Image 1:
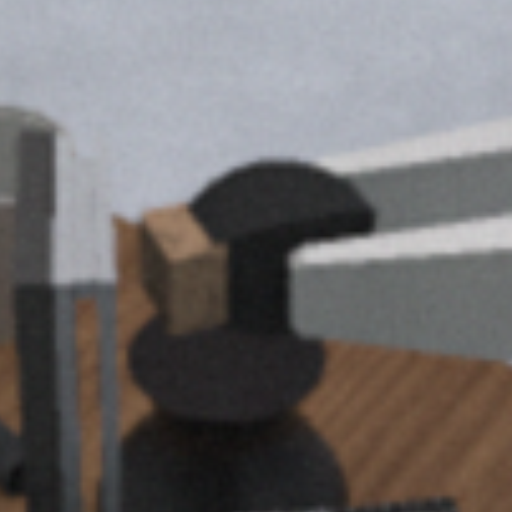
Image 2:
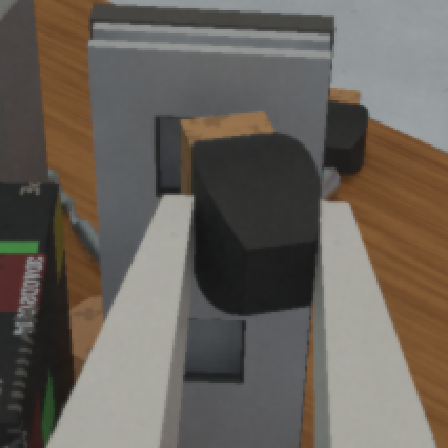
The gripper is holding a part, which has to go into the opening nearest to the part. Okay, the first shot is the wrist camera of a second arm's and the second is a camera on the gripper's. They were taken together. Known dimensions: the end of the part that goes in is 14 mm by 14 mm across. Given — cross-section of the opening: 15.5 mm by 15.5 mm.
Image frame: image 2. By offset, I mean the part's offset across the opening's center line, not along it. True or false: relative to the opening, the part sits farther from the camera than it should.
False

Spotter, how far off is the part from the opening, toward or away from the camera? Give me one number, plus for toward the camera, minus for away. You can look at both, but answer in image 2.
+7 mm

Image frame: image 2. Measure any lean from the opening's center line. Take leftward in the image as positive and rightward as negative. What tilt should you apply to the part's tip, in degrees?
-17°

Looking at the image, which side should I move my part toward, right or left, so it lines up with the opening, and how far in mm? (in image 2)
Left, 3 mm
